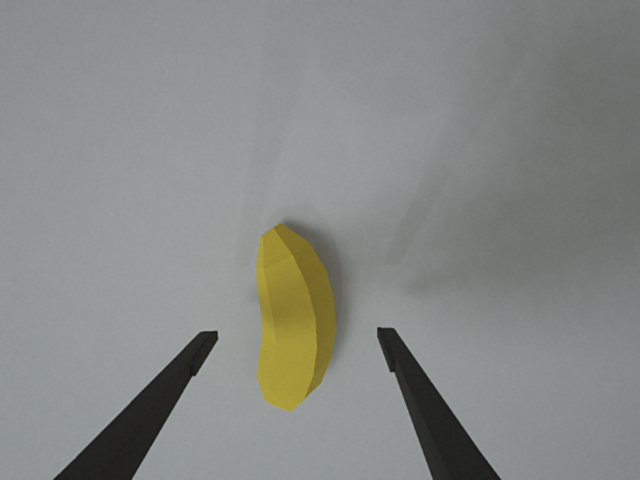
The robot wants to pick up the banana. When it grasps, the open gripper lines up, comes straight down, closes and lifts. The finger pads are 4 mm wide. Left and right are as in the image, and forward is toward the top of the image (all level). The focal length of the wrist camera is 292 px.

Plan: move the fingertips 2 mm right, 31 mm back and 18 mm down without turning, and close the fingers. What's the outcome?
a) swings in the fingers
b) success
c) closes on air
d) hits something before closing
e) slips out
b

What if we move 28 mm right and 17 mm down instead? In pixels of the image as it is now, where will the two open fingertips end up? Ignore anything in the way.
[290, 315] and [430, 312]
